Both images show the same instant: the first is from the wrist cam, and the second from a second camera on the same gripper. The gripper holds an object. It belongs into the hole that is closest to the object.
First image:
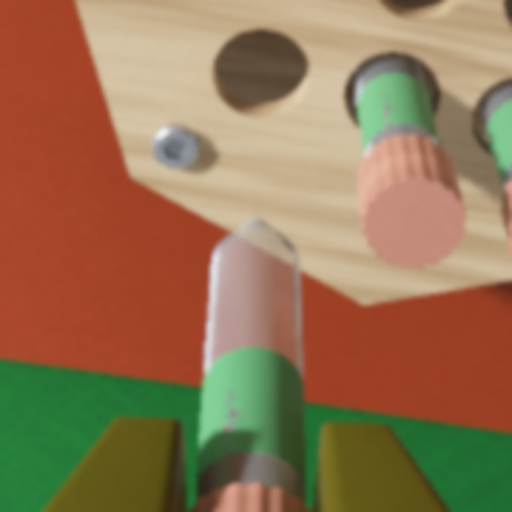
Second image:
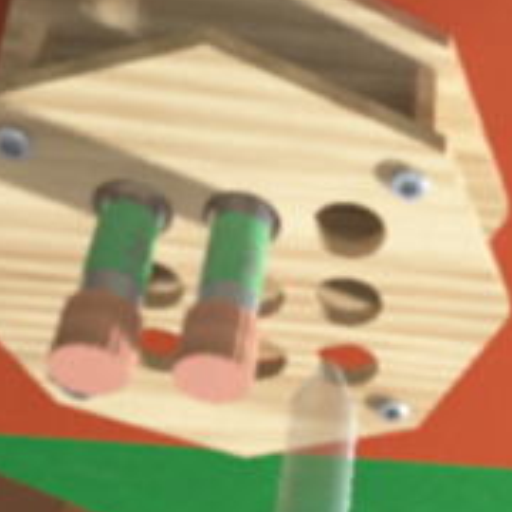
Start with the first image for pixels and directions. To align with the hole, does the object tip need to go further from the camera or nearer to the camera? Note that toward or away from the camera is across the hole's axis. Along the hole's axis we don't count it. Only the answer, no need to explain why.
nearer

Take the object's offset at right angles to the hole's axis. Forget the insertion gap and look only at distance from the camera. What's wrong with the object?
Too far from the camera.

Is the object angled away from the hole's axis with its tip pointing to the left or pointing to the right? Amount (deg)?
0°
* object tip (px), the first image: (257, 226)
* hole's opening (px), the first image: (261, 73)
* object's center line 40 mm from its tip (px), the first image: (251, 466)
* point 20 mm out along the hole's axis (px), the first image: (259, 144)
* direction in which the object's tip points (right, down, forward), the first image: [0.02, -0.65, 0.76]
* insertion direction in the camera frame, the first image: [0.02, -0.65, 0.76]
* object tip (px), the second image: (328, 364)
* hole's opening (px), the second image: (348, 230)
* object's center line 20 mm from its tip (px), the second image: (315, 480)
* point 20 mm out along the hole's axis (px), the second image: (338, 322)
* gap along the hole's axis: 0.0318 m
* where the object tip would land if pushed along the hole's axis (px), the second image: (345, 211)
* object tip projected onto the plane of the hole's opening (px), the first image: (260, 103)

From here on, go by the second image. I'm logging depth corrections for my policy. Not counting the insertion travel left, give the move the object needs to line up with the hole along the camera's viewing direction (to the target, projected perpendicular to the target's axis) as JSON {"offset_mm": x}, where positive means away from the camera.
{"offset_mm": 4.0}

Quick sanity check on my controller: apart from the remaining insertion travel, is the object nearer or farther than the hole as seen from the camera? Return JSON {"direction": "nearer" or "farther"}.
{"direction": "nearer"}

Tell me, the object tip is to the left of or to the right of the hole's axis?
left
